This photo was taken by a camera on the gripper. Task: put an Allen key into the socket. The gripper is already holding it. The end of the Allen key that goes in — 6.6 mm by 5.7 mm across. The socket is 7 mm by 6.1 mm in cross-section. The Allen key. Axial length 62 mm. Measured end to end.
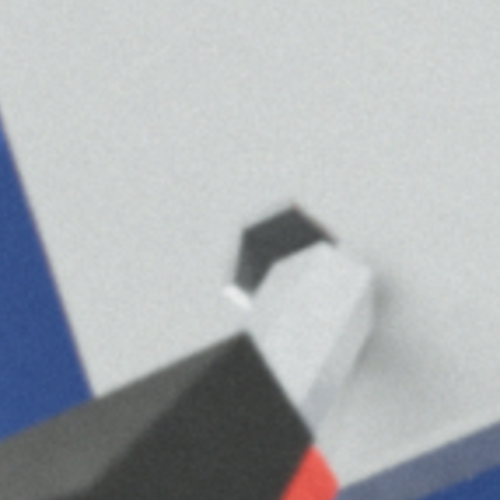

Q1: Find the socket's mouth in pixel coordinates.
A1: (279, 262)
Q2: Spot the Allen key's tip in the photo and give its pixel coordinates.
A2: (325, 291)
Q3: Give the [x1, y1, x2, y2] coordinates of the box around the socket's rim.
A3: [230, 207, 330, 317]
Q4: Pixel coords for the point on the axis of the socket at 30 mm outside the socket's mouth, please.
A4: (10, 176)
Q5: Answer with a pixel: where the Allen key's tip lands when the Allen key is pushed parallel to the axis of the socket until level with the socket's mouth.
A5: (336, 295)
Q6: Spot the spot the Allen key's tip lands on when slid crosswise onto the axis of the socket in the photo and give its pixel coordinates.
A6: (268, 259)
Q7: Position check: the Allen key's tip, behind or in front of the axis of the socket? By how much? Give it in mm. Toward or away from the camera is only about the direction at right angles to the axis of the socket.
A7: 4.1 mm in front
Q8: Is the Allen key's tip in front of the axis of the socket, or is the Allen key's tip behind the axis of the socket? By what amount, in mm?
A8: 4.1 mm in front
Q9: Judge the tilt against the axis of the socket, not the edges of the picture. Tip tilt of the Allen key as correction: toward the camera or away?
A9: As correction, the tip should be tilted 20° toward the camera.
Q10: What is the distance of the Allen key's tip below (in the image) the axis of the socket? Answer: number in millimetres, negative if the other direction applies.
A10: 0.8
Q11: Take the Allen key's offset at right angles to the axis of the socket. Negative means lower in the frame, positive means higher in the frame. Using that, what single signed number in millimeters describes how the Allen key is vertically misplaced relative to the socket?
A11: -0.8 mm
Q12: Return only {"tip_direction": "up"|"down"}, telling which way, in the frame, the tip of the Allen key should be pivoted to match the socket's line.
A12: {"tip_direction": "down"}
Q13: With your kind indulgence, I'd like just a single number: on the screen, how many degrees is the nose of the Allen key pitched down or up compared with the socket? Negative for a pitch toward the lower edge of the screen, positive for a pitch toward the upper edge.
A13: +25°
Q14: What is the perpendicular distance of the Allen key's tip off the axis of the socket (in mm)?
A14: 4.2
